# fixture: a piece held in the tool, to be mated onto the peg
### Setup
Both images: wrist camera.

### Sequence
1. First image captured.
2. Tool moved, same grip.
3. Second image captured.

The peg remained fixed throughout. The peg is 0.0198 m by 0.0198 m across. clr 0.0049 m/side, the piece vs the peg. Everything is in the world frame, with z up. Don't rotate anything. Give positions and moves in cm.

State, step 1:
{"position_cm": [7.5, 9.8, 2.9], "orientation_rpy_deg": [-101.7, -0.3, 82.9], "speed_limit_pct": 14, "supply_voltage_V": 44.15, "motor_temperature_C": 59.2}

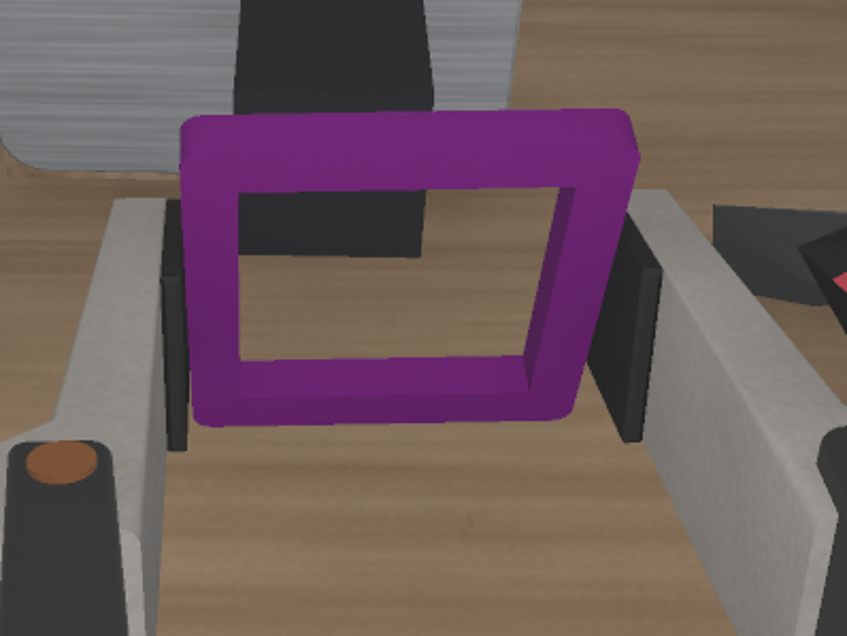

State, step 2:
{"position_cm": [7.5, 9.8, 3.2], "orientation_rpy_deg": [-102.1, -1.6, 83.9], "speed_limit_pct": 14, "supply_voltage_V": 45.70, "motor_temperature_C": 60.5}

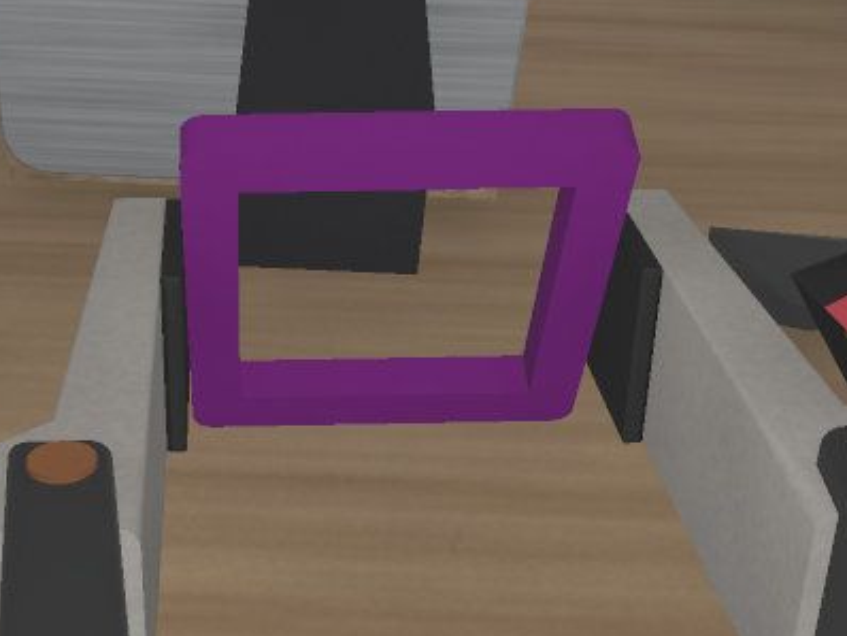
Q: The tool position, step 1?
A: [7.5, 9.8, 2.9]

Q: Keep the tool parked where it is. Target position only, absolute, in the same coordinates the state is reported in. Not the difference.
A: [7.5, 9.8, 3.2]

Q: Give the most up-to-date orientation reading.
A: [-102.1, -1.6, 83.9]
